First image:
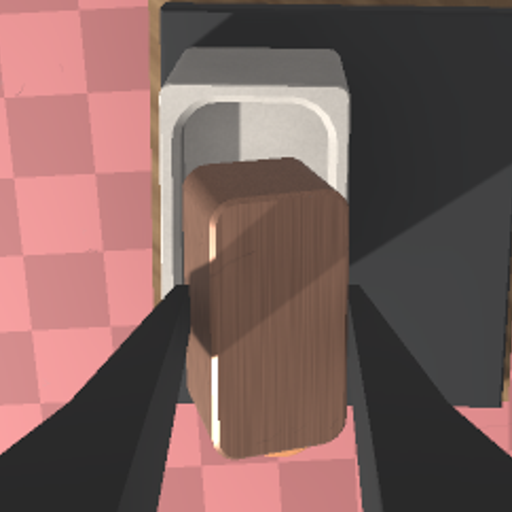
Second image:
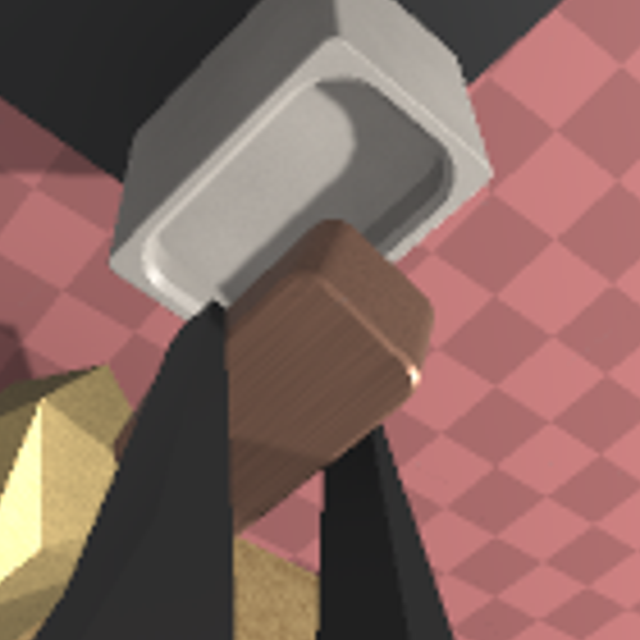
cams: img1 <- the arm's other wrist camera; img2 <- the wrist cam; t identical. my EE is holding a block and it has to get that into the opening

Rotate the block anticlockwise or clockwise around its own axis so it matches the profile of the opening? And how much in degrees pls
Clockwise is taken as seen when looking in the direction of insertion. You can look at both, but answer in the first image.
Clockwise, 1°
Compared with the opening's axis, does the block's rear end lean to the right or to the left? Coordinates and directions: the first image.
Right
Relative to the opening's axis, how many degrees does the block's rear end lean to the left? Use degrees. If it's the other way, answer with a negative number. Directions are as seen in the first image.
-18
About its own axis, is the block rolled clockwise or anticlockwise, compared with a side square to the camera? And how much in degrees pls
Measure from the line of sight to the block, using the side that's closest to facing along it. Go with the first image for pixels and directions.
Clockwise, 33°
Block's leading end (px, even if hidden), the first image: (247, 279)
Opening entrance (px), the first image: (253, 225)
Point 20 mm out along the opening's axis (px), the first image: (250, 261)
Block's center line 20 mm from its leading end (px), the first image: (281, 327)
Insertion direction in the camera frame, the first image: [0.00, -0.21, 0.98]
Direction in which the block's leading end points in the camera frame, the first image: [-0.31, -0.21, 0.93]
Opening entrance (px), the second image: (295, 219)
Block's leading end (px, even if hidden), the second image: (289, 352)
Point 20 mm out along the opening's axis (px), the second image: (296, 289)
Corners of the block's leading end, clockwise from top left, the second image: (152, 385), (334, 212), (439, 315), (249, 474)
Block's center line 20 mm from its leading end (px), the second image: (256, 419)
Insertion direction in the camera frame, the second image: [0.00, -0.61, 0.79]
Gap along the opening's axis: 33.6 mm
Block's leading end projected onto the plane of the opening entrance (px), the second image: (287, 226)
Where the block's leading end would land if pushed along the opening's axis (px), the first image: (254, 217)
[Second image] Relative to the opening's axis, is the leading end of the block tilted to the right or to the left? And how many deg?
Right, 13°
